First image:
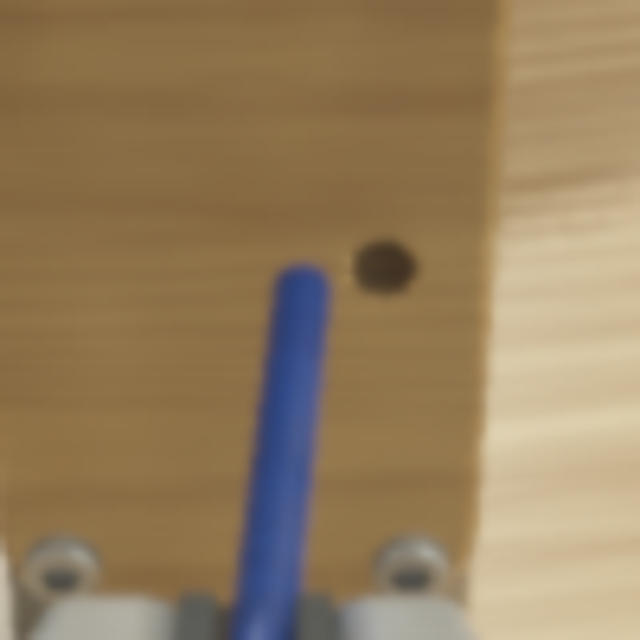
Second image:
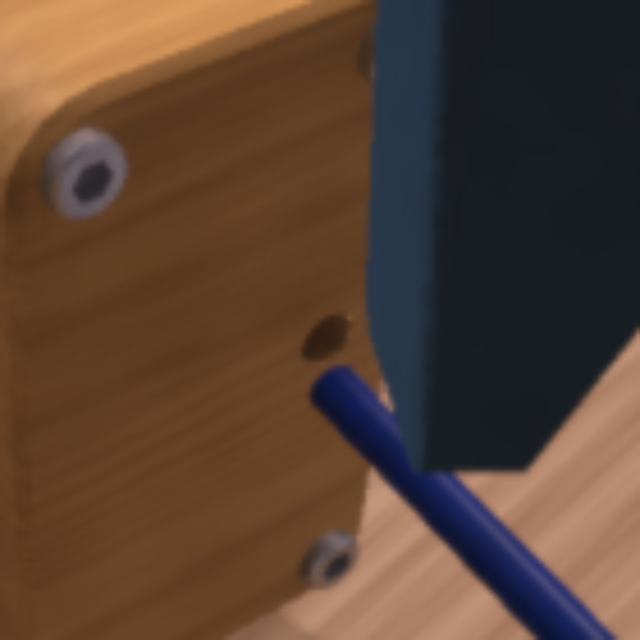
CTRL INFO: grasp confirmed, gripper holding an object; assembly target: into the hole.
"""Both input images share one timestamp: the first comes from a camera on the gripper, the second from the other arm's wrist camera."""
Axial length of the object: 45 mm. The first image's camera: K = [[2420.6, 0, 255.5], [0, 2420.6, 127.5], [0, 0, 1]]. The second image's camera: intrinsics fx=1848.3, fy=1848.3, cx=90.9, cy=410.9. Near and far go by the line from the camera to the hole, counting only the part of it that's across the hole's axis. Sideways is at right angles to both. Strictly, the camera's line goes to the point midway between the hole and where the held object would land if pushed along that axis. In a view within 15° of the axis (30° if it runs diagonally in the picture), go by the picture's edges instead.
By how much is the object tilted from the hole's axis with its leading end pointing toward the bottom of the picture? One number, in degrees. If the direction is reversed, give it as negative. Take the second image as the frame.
-4

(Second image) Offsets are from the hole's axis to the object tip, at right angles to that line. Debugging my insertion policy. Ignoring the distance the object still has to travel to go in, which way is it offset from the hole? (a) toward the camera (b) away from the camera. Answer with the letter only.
a

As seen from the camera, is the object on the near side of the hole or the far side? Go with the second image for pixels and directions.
near

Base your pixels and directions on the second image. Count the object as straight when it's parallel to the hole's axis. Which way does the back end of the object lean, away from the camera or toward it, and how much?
Toward the camera, 3 degrees.

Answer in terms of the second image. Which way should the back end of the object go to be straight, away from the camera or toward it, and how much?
Away from the camera, 3 degrees.
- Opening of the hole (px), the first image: (384, 269)
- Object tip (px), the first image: (302, 287)
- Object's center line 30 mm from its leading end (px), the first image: (269, 576)
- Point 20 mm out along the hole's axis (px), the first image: (397, 440)
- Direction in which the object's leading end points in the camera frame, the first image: [0.08, -0.53, 0.85]
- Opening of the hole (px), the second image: (326, 339)
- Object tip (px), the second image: (331, 386)
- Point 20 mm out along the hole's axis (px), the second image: (491, 480)
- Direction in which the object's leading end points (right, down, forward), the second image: [-0.49, -0.60, 0.63]
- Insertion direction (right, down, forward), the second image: [-0.56, -0.57, 0.60]
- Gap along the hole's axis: 8 mm
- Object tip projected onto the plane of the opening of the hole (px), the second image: (271, 334)
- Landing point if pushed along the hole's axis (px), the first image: (300, 228)
